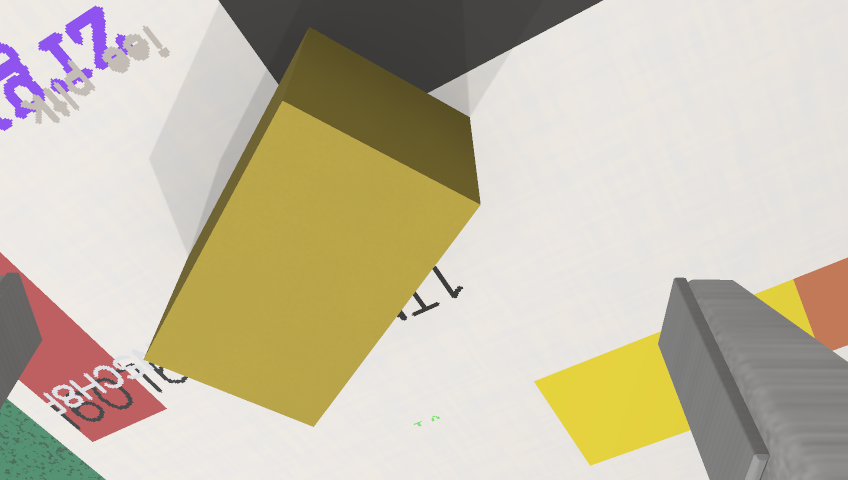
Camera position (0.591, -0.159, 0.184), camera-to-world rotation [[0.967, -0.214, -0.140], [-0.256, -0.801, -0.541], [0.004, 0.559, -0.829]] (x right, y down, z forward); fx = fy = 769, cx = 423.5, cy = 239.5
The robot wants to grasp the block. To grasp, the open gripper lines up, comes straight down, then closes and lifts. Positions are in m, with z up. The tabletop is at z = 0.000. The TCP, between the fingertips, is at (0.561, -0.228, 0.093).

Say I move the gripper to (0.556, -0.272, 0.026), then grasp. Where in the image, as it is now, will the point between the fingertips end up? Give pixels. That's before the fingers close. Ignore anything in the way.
(405, 276)

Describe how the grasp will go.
A finger hits the block on the way in.

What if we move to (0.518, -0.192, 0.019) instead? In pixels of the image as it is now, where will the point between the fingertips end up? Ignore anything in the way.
(133, 4)

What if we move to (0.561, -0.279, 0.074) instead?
(432, 435)

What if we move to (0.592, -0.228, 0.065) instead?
(527, 172)

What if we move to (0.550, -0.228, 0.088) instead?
(282, 302)
